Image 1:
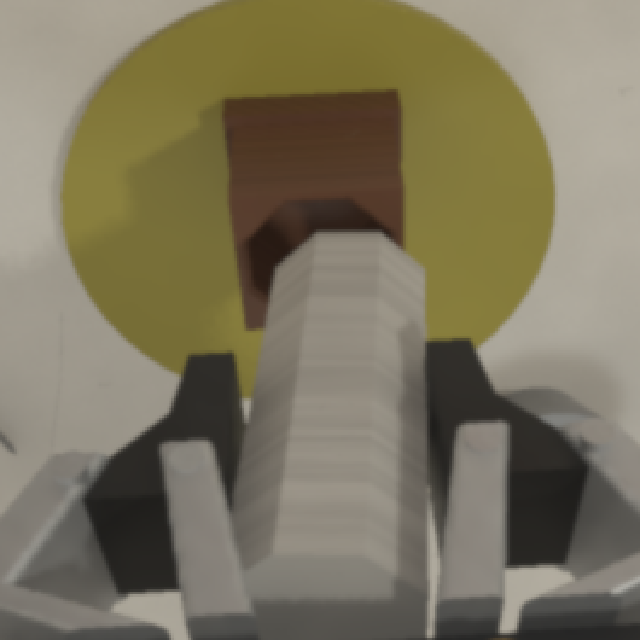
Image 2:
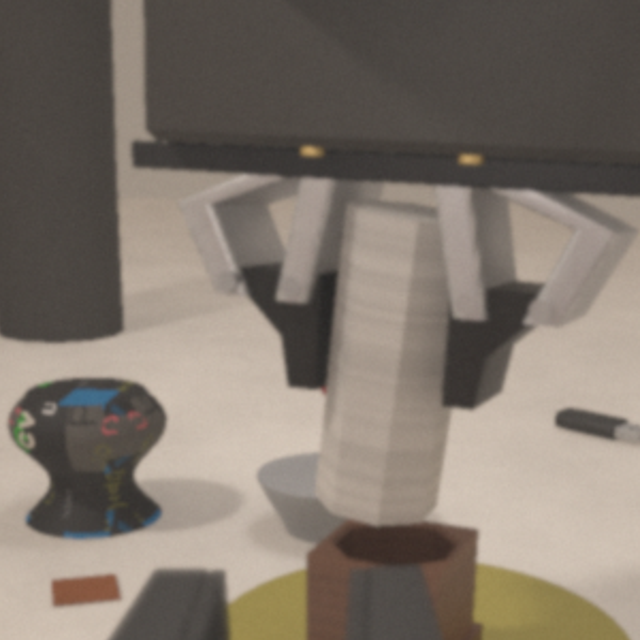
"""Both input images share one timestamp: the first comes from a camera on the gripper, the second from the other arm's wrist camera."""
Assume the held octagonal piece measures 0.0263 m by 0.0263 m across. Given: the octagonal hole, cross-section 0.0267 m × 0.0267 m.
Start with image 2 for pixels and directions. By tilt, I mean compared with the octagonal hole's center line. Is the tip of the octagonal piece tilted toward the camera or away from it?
away
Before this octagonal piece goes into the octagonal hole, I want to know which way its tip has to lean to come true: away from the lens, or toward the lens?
Toward the lens
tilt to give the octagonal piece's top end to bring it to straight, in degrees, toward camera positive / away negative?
-3°
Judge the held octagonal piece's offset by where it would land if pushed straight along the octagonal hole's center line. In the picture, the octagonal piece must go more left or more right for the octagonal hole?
More right
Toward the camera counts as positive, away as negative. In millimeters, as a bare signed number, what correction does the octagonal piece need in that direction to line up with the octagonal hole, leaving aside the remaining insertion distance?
1.8
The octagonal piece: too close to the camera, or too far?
Too far
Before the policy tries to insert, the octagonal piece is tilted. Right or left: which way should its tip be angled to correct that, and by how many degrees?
Right, 6 degrees
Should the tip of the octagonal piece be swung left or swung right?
It should be swung right.
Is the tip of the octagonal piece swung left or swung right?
It's swung left.
